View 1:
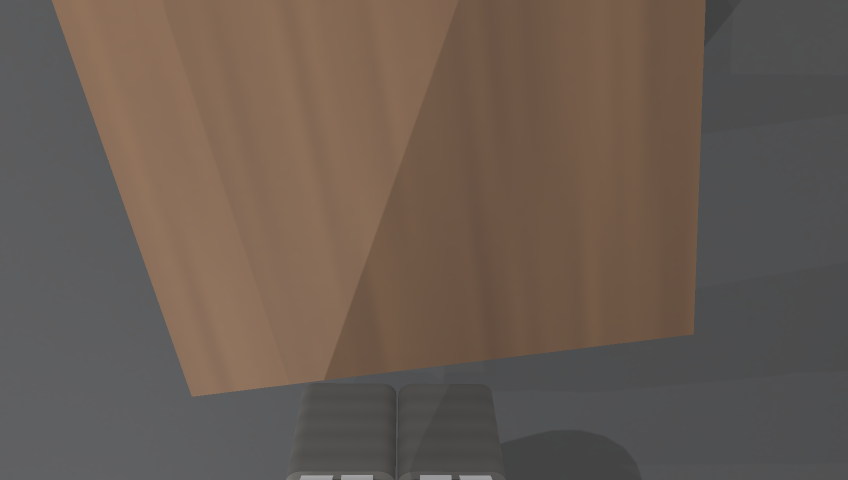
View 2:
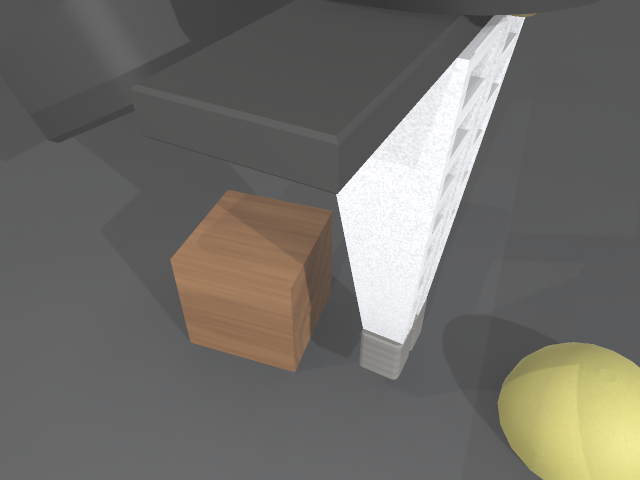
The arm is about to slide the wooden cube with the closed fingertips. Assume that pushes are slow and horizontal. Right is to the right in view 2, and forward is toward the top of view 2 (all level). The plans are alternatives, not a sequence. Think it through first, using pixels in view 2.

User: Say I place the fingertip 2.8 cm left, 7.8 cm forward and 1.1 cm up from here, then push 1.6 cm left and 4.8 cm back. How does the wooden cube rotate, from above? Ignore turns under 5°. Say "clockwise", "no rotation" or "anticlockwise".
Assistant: Center of mass: (260, 277)
Path: (302, 174) to (249, 255)
Looking along the push, its line passes 0.6 cm right of the center of mass.
Pushing on the right turns it counterclockwise.
Answer: anticlockwise

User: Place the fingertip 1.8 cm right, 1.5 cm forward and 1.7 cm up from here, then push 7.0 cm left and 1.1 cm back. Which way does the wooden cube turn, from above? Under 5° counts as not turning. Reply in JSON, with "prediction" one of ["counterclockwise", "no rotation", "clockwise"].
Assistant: Center of mass: (260, 277)
Path: (449, 271) to (210, 296)
Looking along the push, its line passes 1.5 cm left of the center of mass.
Pushing on the left turns it clockwise.
Answer: {"prediction": "clockwise"}

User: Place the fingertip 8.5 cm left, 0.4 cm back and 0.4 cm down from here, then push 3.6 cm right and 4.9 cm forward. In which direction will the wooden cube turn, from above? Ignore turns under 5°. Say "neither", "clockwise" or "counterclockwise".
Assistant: Center of mass: (260, 277)
Path: (106, 366) to (244, 256)
Looking along the push, its line passes 2.1 cm left of the center of mass.
Pushing on the left turns it clockwise.
Answer: clockwise

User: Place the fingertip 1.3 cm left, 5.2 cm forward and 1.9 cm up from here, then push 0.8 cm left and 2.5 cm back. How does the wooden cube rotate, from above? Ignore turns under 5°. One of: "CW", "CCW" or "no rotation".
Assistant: Center of mass: (260, 277)
Path: (344, 194) to (321, 239)
Looking along the push, its line passes 1.7 cm left of the center of mass.
Pushing on the left turns it clockwise.
Answer: CW

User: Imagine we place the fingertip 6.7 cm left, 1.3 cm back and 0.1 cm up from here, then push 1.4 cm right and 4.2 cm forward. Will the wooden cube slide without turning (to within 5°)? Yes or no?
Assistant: Center of mass: (260, 277)
Path: (157, 383) to (227, 279)
Looking along the push, its line passes 1.4 cm left of the center of mass.
Pushing on the left turns it clockwise.
Answer: No
